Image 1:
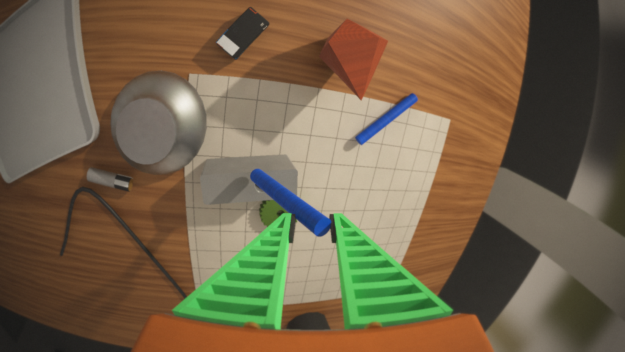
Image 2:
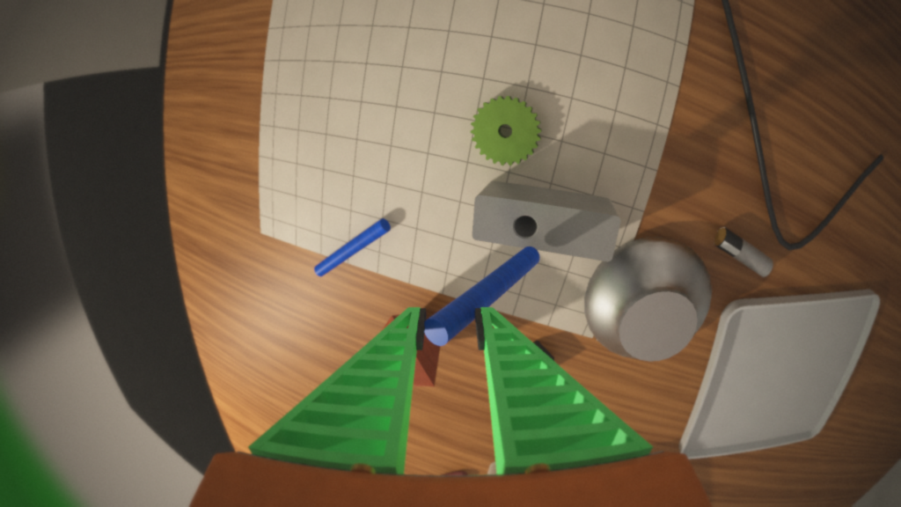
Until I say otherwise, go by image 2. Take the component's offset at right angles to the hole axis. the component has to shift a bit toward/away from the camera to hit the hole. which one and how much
toward, 12.1 mm

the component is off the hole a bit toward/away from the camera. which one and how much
away, 12.1 mm

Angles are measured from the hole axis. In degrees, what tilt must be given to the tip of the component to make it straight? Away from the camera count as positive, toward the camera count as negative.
+3°

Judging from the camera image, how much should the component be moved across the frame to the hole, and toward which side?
6.5 mm toward the left

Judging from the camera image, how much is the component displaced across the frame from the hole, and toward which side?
6.5 mm toward the right

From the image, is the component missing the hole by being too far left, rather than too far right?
No

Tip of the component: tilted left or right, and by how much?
Right by 18°

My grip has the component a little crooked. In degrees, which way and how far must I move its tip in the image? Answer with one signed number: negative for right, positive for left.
18°

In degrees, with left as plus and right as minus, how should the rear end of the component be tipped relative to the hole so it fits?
-18°
